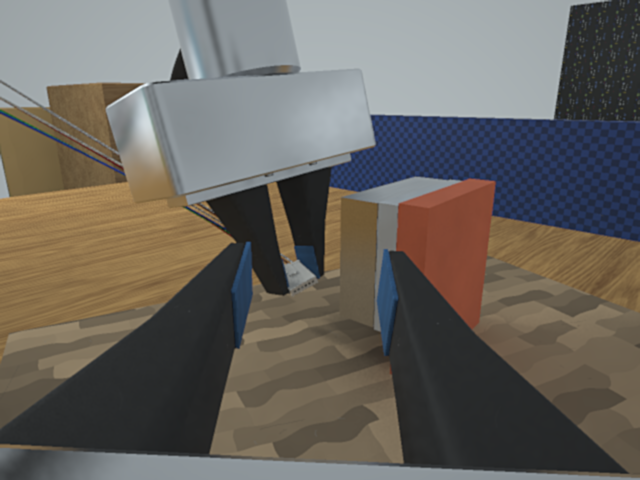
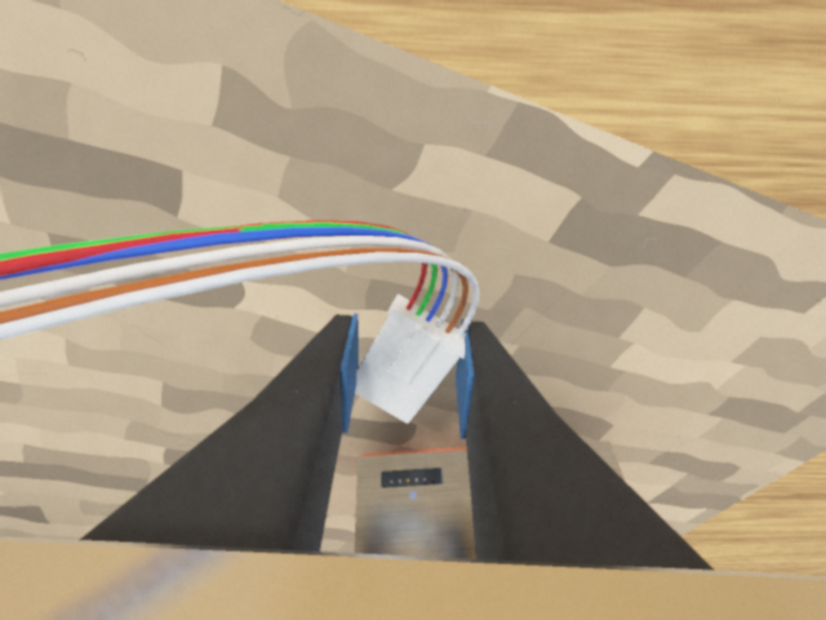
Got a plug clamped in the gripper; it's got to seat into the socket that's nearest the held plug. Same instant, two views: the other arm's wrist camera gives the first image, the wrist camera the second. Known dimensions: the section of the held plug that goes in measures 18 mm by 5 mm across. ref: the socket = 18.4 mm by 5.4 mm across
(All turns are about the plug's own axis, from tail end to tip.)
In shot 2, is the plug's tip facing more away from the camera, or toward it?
Away

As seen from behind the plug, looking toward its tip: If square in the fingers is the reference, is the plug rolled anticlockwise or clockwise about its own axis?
Clockwise

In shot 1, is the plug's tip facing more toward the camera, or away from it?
Toward
